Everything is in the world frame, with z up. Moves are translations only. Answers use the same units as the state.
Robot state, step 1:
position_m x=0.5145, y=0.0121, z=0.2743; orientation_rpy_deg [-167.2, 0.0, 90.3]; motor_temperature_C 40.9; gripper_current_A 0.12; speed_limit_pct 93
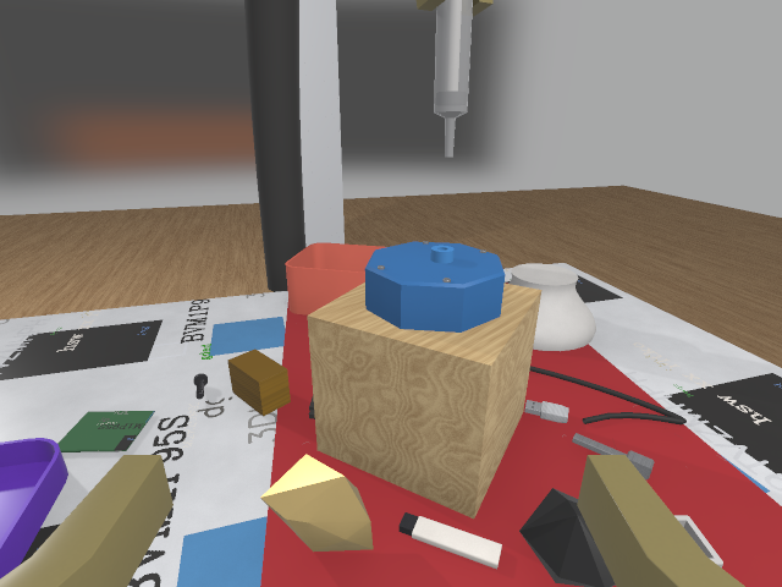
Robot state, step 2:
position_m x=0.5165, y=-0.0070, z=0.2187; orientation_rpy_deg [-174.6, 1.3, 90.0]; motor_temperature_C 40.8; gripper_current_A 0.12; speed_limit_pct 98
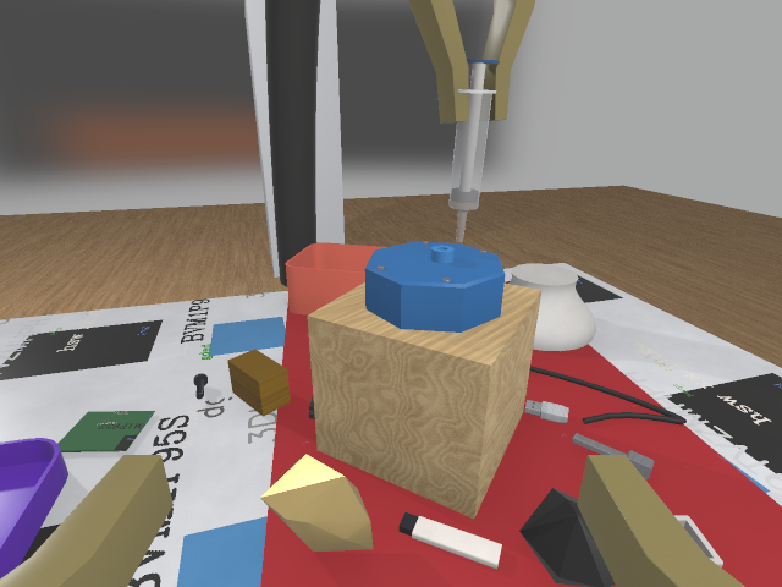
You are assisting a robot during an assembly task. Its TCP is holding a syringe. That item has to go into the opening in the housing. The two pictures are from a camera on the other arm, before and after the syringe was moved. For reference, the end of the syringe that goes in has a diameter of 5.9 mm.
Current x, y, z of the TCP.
x=0.5165, y=-0.0070, z=0.2187
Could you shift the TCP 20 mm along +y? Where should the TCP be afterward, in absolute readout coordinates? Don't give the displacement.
x=0.5165, y=0.0130, z=0.2187
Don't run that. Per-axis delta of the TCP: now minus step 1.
x=0.0020, y=-0.0191, z=-0.0556
